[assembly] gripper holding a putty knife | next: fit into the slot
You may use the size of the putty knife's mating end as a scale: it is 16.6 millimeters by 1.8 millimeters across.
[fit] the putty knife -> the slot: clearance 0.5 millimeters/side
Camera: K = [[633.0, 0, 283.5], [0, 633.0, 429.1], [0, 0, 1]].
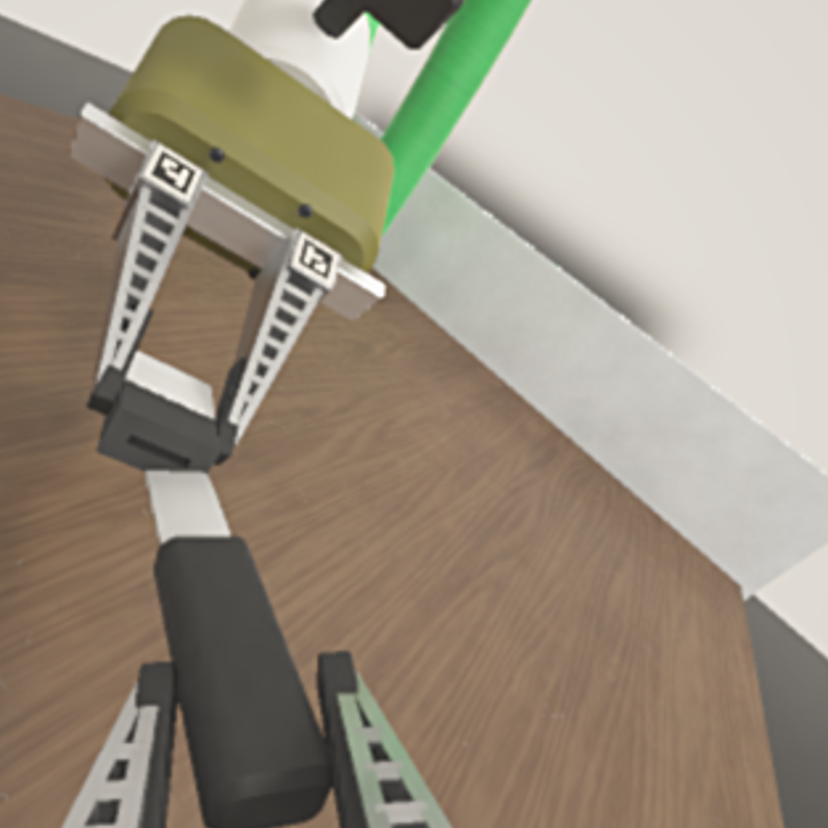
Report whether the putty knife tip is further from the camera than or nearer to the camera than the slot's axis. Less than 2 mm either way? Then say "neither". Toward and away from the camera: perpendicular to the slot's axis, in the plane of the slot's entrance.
further
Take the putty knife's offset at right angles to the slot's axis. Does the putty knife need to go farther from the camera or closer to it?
Closer to the camera, by 5 mm.
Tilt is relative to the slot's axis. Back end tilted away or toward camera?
away
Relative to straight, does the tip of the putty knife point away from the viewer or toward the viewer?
toward
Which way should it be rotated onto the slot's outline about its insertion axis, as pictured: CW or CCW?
CW
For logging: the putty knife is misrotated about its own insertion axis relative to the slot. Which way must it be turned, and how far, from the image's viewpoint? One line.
clockwise 17 degrees
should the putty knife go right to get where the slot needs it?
no
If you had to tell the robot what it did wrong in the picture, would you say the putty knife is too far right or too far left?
I'd say it's too far right.
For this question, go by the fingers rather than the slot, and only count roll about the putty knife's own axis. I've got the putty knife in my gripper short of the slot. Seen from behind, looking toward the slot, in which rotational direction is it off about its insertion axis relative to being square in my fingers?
Clockwise
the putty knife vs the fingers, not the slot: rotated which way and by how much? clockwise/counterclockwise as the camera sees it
clockwise, 15°
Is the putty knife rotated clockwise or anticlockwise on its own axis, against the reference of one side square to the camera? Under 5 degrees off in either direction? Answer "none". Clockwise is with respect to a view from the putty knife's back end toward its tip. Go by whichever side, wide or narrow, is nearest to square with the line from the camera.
clockwise
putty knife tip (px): (176, 473)
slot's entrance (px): (159, 451)
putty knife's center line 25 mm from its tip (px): (194, 533)
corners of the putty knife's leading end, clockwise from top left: (145, 470), (206, 473), (205, 475), (145, 473)
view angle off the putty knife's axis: 36 degrees
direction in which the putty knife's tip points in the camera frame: [-0.30, -0.51, 0.81]
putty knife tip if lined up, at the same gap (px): (159, 457)
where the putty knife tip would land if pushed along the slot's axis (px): (176, 466)
